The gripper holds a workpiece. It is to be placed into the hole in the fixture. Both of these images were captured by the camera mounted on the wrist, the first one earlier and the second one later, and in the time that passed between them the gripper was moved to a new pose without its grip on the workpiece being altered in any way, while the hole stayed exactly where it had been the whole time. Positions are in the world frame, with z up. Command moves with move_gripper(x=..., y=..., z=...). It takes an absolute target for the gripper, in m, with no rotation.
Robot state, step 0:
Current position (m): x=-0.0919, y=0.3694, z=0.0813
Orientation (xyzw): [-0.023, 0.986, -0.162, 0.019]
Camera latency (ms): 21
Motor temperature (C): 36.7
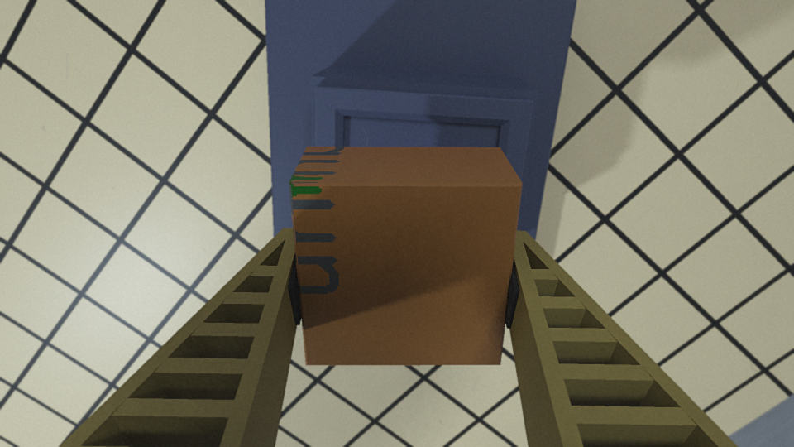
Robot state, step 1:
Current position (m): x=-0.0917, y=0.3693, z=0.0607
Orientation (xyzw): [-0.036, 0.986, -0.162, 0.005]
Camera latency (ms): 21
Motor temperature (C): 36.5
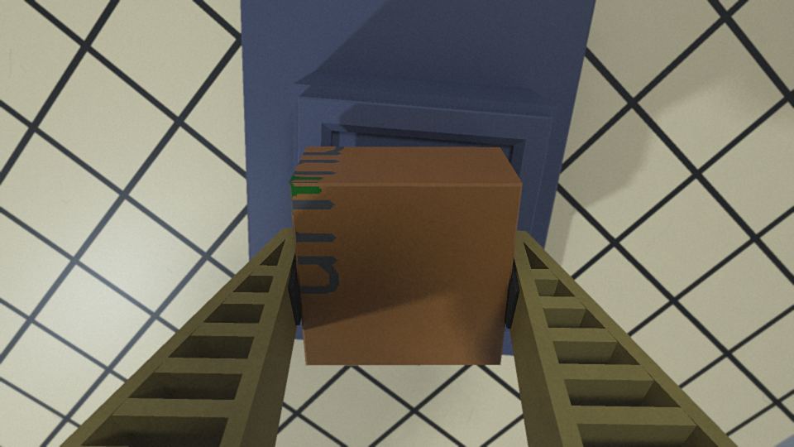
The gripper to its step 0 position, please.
move_gripper(x=-0.0919, y=0.3694, z=0.0813)
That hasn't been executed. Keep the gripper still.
move_gripper(x=-0.0917, y=0.3693, z=0.0607)
